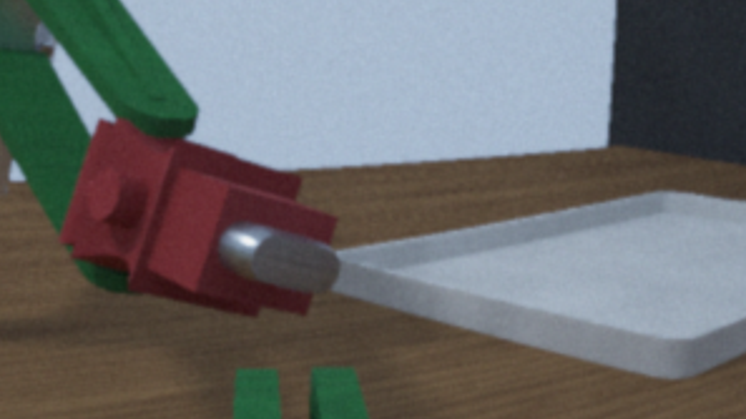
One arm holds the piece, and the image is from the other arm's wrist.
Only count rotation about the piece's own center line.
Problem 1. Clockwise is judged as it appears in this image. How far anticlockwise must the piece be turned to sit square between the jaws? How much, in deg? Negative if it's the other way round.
16

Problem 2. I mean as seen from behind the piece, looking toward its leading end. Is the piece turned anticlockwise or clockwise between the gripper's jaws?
Anticlockwise

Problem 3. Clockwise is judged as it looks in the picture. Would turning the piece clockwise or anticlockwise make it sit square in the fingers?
Anticlockwise
